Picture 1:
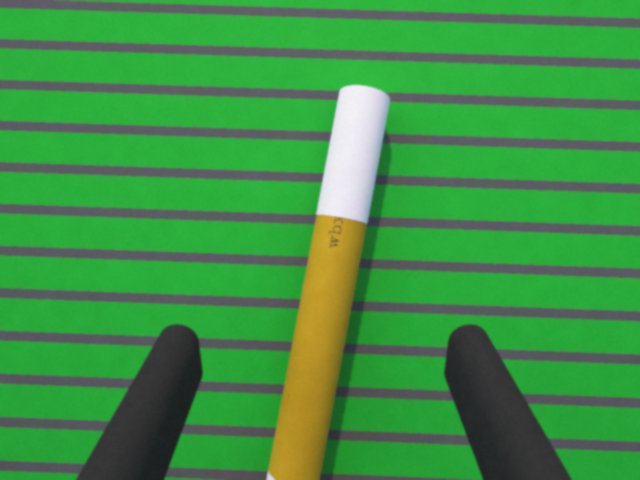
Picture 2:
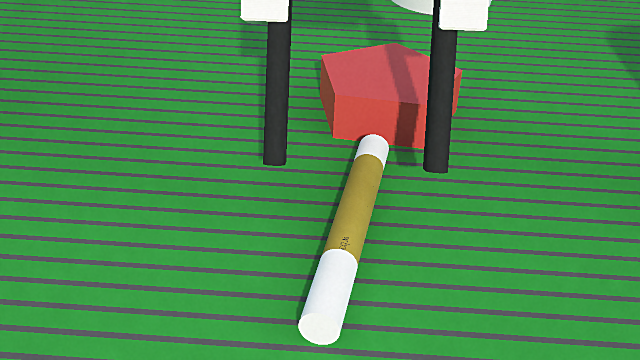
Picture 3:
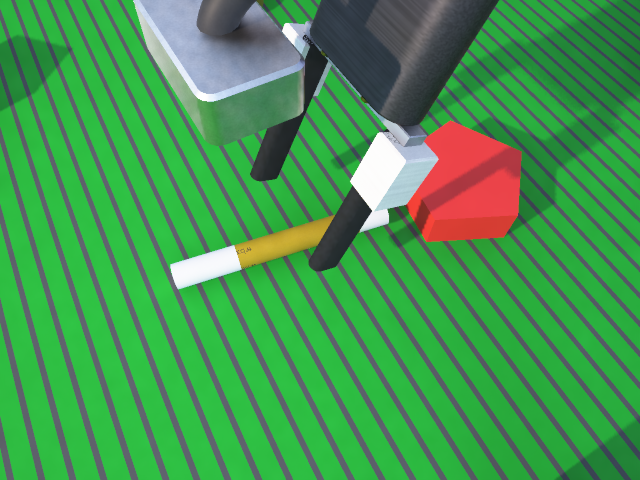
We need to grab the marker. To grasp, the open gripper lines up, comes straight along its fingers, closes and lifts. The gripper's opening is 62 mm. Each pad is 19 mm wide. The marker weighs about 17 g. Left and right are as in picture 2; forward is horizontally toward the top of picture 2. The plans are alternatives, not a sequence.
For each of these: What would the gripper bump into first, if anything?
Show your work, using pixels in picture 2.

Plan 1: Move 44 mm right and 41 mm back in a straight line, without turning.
Path of the gripper's tip: (354, 166) to (469, 225)
Height above the table: 34 mm to 34 mm
Nothing is in the way.
Answer: Nothing

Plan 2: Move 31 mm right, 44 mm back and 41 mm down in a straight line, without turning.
Path of the gripper's tip: (354, 166) to (425, 304)
Height above the table: 34 mm to -7 mm
After 41 mm, a finger hits the marker at (325, 247).
Answer: The marker

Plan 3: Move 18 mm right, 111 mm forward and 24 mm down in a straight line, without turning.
Path of the gripper's tip: (354, 166) to (376, 102)
Height above the table: 34 mm to 10 mm
After 66 mm, a finger hits the pentagonal block at (430, 105).
Answer: The pentagonal block
